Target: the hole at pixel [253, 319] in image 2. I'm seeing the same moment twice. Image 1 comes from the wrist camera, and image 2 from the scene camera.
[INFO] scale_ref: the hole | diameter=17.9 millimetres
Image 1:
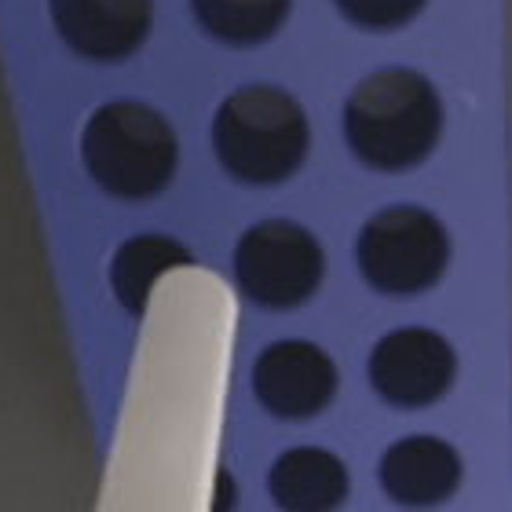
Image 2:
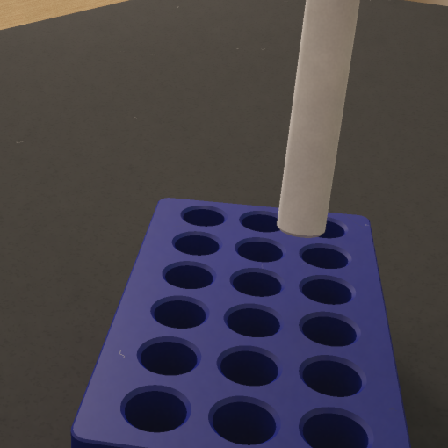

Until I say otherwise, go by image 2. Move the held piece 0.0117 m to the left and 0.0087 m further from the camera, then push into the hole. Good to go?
Not yet. Swing the held piece's rear end 8° nearer to the camera, pivoting on its tip. Then make that move, and guide it straight in.
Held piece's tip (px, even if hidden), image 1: [193, 303]
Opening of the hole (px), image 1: [276, 266]
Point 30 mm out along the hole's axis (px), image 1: [270, 323]
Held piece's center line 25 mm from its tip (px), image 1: [177, 382]
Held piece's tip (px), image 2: [300, 230]
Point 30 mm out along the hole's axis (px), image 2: [261, 242]
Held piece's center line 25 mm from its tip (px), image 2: [311, 150]
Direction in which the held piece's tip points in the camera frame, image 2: [-0.07, 0.95, 0.31]
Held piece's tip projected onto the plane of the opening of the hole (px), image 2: [287, 339]
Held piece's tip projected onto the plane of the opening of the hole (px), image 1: [211, 228]
